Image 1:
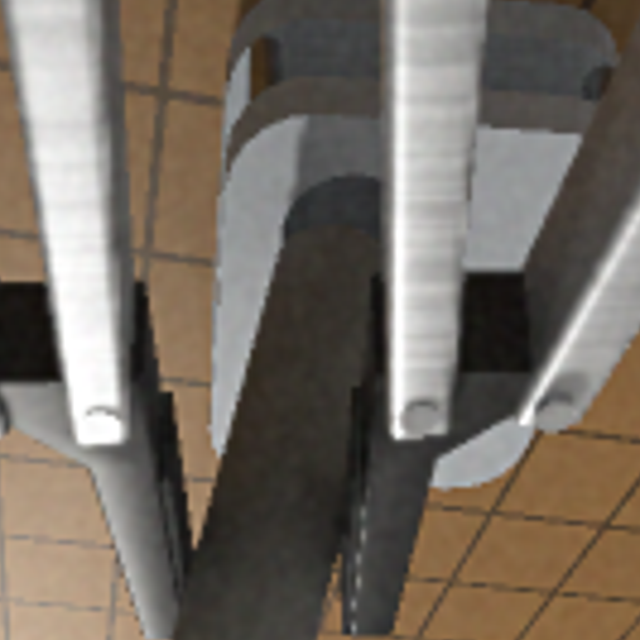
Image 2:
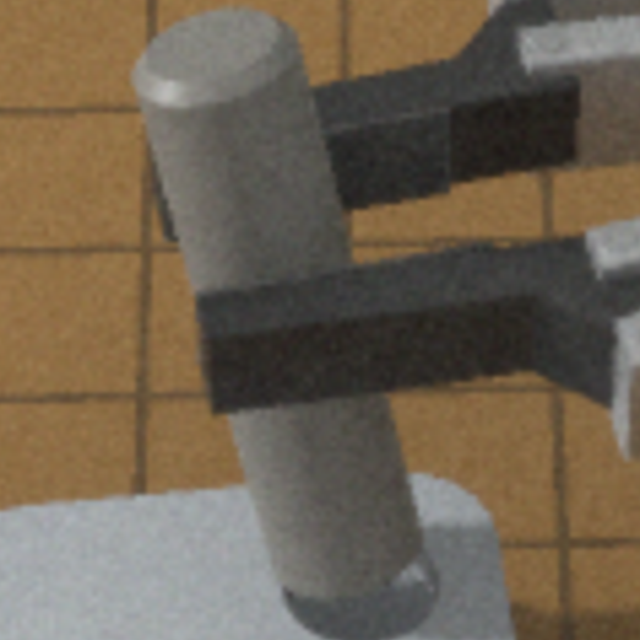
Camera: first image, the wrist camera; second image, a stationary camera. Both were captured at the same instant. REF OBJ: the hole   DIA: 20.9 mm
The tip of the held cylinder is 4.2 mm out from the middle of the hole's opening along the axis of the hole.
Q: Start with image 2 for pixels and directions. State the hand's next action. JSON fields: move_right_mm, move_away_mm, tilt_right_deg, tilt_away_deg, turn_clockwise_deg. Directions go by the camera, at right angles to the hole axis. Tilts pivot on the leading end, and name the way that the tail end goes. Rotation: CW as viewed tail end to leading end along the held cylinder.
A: {"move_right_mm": 1.4, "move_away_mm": -0.5, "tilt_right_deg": 11, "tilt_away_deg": -13, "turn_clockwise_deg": 0}
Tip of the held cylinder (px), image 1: (343, 266)
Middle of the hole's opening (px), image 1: (348, 237)
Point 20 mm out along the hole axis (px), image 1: (351, 341)
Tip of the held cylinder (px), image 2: (350, 562)
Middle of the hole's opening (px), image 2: (361, 585)
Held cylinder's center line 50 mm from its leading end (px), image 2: (265, 245)
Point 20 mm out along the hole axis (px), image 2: (359, 484)
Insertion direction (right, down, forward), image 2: [0.04, 0.55, 0.83]
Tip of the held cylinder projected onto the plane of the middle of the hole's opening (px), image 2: (350, 582)
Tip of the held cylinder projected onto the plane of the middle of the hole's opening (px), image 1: (342, 245)

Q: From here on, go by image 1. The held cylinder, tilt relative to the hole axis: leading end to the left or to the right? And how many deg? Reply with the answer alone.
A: Right, 15°

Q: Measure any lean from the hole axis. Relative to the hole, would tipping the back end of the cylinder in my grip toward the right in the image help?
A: Yes
